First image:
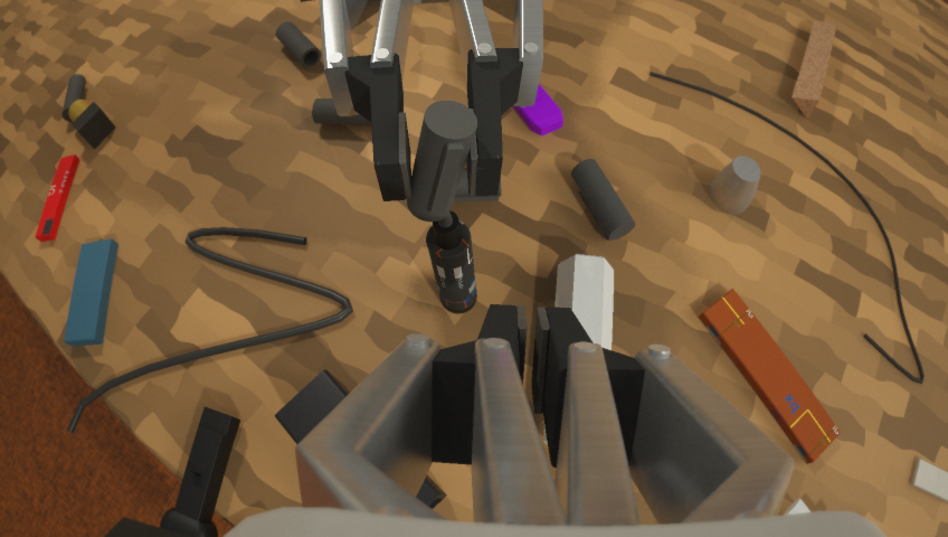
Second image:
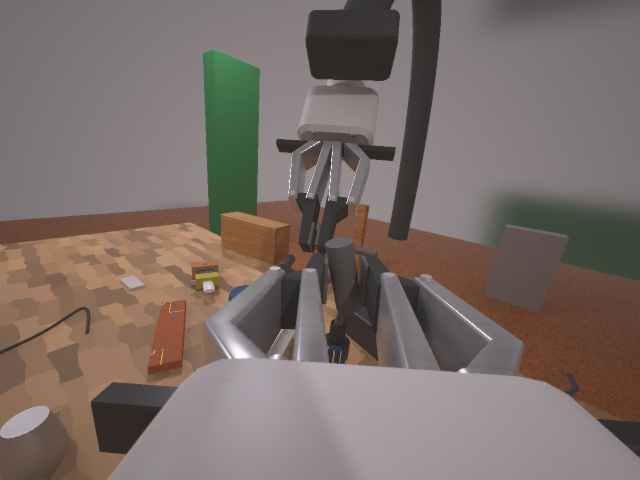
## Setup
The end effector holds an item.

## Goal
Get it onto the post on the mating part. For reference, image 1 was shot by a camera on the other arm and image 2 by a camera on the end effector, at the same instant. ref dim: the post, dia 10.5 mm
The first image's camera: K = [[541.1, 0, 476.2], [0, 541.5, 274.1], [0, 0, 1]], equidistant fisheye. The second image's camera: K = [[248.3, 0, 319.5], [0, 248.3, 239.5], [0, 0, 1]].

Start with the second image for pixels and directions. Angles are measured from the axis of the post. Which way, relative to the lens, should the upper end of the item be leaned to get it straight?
Away from the lens
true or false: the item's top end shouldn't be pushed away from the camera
false
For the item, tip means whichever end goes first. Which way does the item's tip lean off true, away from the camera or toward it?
Away
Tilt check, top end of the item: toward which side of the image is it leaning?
Left
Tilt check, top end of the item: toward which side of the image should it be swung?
Right
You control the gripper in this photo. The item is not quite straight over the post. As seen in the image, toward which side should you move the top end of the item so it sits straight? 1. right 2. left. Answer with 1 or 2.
1
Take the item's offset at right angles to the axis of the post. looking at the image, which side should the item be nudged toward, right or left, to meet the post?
left
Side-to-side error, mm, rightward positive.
4.5 mm
